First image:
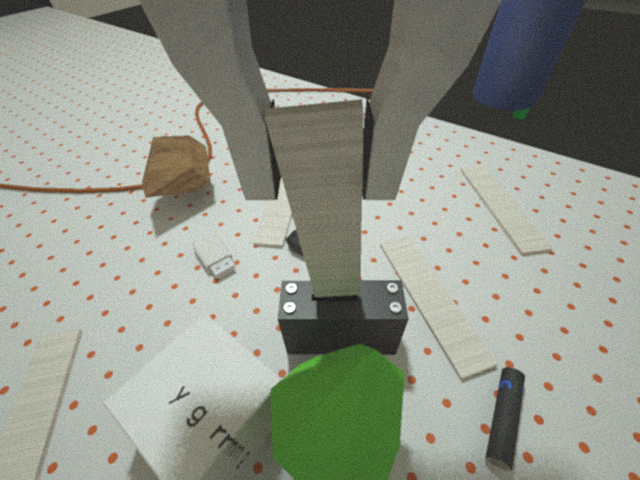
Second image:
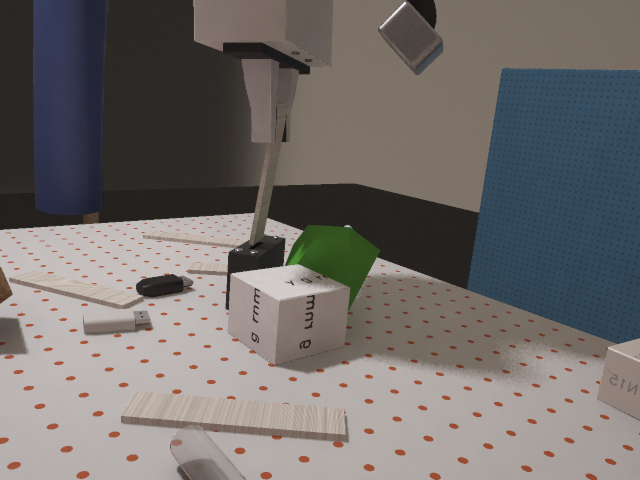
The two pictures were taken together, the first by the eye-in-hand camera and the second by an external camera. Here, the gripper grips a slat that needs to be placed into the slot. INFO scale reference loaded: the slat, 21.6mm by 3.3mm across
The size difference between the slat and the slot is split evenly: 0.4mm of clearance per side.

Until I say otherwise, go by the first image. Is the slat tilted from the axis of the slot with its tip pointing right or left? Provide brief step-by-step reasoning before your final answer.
Tip at (337, 292)
50 mm back along its center line: (329, 232)
If it were straight, that would be at (338, 216)
The difference has a component of 8.7 px left
At about 2.85 px/mm, that's 8.7 / 2.85 = 3.1 mm
Its top leans asin(3.1 / 50) = 4° that way, so its tip points right
=> Right

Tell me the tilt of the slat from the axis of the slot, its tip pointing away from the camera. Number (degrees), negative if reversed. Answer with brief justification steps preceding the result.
If it were straight, the slat would be seen about 32° from end-on
It's seen about 24° from end-on
Its top leans 32 - 24 = 8° toward the camera, so its tip points away from the camera
=> 8
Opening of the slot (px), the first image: (334, 297)
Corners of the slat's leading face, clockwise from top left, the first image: (314, 290), (360, 288), (360, 295), (314, 297)
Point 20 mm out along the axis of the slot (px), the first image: (334, 272)
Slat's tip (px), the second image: (256, 240)
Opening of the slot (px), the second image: (256, 245)
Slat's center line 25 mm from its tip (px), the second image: (262, 207)
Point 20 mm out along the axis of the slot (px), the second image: (258, 217)
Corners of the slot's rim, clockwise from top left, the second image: (247, 248), (258, 241), (264, 242), (253, 249)
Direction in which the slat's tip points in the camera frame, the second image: [-0.21, 0.92, 0.32]
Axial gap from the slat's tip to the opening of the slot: 3.0 mm
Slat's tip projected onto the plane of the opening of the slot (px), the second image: (255, 244)
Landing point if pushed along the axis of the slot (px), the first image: (337, 296)
